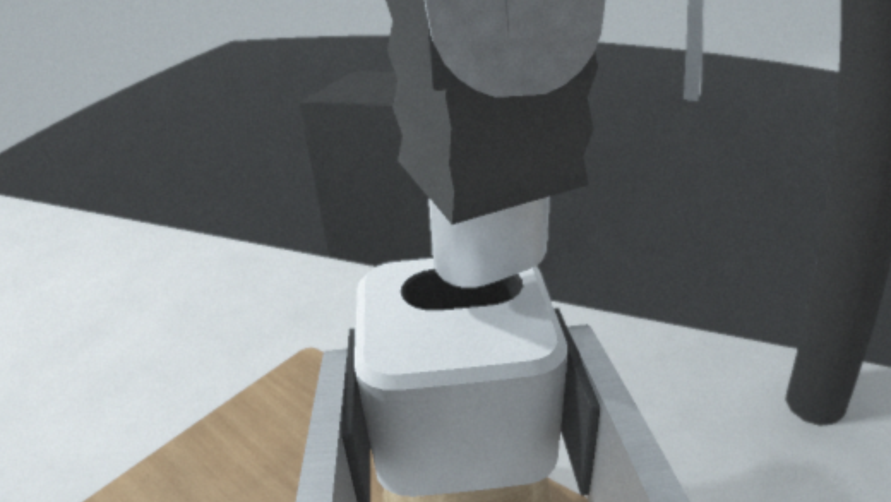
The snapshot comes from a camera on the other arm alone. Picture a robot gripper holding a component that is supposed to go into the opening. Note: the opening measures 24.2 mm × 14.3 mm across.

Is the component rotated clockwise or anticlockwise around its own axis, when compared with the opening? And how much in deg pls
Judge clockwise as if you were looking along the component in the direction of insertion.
19.2° anticlockwise
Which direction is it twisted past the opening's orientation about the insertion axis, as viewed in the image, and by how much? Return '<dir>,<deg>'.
counterclockwise,19.2
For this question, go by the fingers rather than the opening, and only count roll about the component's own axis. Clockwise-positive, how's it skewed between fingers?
-19.2°
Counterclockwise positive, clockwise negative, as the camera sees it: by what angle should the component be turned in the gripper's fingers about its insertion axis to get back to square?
-19.2°
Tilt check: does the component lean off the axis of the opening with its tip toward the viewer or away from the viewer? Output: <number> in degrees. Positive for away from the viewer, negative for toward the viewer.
6.1
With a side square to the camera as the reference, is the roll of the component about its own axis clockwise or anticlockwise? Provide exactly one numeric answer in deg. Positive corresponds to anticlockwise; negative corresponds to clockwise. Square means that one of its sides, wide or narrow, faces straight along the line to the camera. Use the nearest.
27.6
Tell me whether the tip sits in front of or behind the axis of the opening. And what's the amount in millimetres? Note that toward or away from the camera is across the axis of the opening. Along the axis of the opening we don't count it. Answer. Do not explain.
0.8 mm in front
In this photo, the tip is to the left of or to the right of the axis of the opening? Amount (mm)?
6.1 mm right
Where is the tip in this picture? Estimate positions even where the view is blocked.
(490, 259)
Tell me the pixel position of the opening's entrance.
(461, 286)
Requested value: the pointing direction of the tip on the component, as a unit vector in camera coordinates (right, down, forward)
[0.06, 0.76, 0.64]
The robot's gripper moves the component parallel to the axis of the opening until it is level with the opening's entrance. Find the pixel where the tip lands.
(491, 287)
